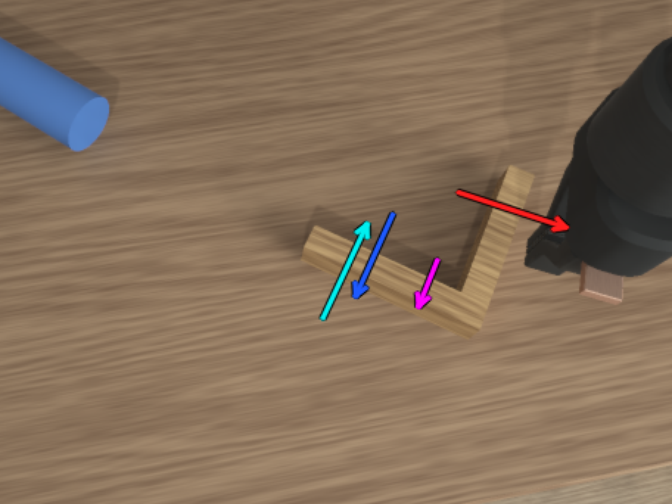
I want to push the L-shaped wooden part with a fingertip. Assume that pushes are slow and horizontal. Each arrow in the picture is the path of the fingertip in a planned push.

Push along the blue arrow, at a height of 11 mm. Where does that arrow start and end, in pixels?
From [392, 214] to [355, 295]

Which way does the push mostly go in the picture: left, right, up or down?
down

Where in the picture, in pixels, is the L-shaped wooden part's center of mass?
[439, 261]

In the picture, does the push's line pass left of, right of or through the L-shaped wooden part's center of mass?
Left of it

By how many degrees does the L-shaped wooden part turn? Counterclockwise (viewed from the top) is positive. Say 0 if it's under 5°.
21
